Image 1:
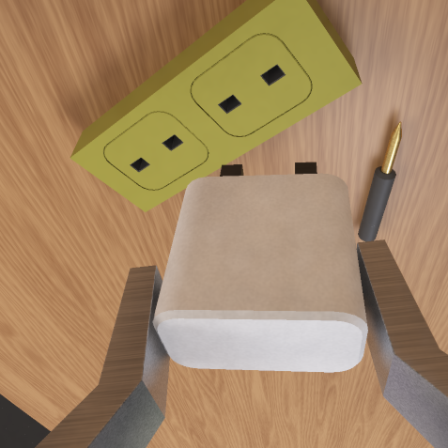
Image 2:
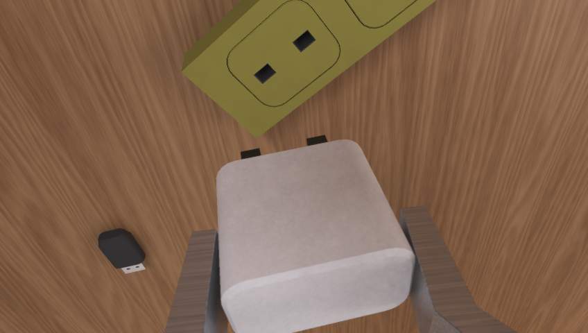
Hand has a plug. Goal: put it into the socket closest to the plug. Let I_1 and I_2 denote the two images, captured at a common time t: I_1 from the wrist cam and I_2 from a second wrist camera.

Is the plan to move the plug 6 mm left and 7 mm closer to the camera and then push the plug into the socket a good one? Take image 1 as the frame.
Not yet. That move goes the wrong way. Tilt the plug's back end 3.0 degrees right, pivoting on its leading end. Twist it 32.2 degrees counterclockwise, as seen from its back end. Shift the plug 6 mm left and 7 mm farther from the camera. Then push it straight in.
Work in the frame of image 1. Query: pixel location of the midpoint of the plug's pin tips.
(268, 167)
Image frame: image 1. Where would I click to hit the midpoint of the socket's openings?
(250, 90)
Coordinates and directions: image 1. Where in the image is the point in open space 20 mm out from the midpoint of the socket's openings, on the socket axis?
(250, 119)
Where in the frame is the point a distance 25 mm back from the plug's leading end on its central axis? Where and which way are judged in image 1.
(265, 229)
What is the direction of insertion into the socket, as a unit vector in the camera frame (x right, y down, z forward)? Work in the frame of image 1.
[0.02, -0.71, 0.70]
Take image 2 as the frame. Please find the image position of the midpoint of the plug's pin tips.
(283, 147)
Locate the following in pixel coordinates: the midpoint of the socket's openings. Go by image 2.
(284, 57)
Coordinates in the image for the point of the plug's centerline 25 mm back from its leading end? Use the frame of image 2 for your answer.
(297, 199)
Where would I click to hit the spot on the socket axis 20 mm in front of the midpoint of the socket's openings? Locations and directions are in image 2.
(289, 79)
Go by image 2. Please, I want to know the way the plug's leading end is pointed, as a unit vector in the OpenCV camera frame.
[-0.18, -0.63, 0.75]
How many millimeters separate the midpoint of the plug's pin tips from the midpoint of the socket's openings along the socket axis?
54 mm
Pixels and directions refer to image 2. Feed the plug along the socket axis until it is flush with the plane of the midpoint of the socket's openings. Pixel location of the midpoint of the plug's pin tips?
(270, 74)
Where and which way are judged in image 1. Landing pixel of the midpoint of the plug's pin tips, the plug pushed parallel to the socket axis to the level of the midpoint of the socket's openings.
(266, 74)
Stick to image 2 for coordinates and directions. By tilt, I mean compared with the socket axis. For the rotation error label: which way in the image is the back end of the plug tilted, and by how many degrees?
Right, 2.8°
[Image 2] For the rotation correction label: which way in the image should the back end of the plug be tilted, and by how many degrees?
Left, 2.8°
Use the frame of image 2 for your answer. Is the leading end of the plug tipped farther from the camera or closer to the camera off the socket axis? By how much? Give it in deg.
1.7 degrees closer
